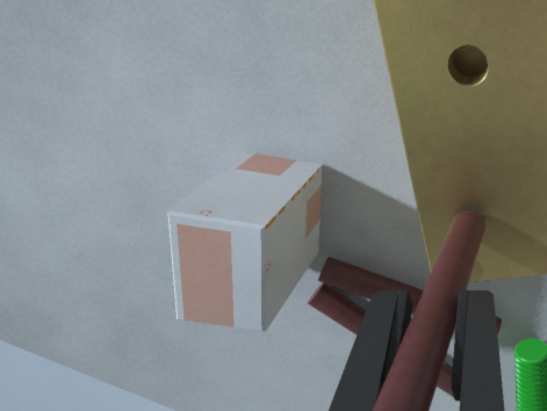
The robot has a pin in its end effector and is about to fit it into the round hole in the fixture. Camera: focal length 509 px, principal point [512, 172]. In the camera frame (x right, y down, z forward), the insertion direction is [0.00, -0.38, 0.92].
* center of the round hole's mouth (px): [467, 65]
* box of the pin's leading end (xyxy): [452, 211, 485, 239]
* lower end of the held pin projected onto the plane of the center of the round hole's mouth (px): [469, 221]
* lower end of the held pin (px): [469, 225]
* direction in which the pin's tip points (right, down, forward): [0.12, -0.45, 0.88]

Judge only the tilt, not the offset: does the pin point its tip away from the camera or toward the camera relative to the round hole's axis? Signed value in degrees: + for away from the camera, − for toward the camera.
-6

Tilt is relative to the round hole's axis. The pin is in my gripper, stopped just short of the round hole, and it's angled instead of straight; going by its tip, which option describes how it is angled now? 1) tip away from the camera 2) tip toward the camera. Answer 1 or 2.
2

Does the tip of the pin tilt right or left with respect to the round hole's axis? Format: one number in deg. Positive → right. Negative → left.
6

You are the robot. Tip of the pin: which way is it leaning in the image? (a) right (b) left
a
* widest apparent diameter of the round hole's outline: 41 px
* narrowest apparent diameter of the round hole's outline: 39 px

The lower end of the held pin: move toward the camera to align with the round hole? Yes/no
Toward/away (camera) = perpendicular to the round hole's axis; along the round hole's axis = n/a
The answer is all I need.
yes

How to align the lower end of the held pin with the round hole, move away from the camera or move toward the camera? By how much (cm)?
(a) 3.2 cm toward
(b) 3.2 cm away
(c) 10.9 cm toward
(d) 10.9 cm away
a
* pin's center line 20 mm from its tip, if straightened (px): [460, 280]
